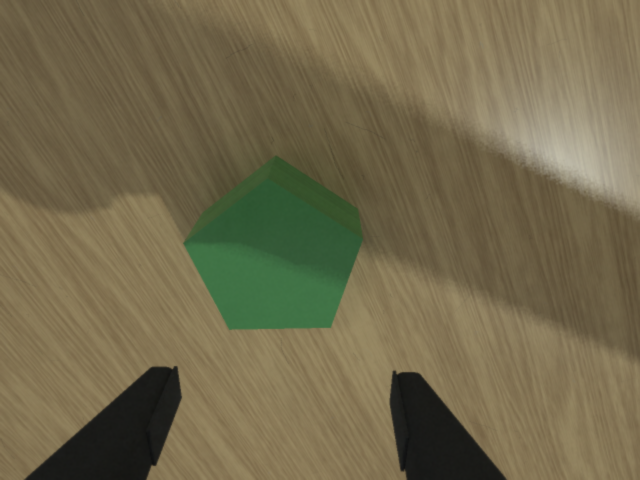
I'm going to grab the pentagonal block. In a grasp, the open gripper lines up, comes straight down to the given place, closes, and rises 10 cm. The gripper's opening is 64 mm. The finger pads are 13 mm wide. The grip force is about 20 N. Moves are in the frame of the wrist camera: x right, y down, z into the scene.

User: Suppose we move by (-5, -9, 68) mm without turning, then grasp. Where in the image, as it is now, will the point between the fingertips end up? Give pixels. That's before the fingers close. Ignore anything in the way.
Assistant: (286, 317)

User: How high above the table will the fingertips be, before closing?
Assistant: 22 mm

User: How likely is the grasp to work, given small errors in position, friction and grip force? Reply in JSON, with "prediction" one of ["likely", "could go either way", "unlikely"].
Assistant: {"prediction": "could go either way"}
